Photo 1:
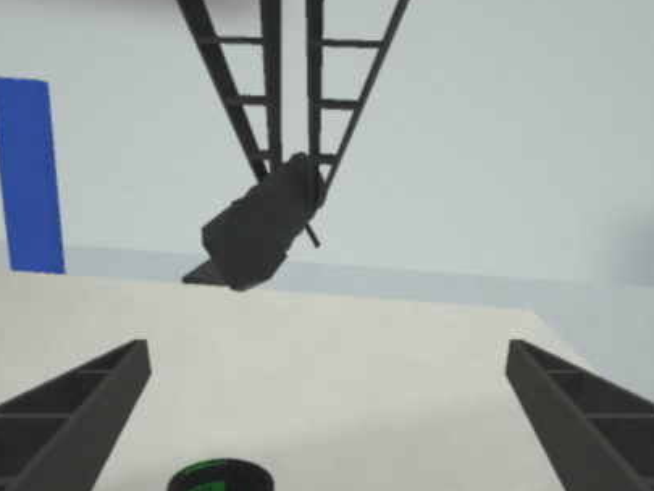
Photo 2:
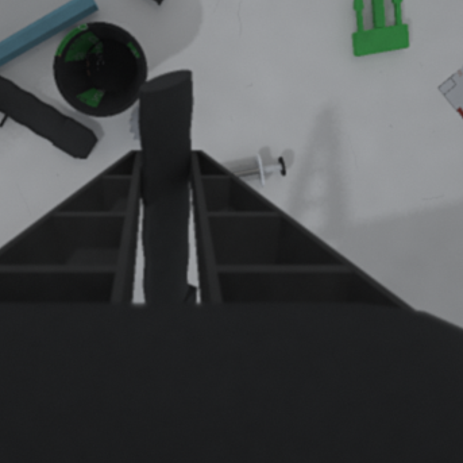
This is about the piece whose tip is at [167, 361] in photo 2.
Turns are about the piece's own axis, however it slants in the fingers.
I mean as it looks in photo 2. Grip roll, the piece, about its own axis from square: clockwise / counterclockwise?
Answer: Clockwise

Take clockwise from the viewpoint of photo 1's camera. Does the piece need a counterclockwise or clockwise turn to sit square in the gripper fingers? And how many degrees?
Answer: Clockwise, 30 deg

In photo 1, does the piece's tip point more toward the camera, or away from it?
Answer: Toward

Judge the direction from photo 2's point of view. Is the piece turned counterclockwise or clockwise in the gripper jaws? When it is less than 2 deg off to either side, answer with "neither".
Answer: Clockwise
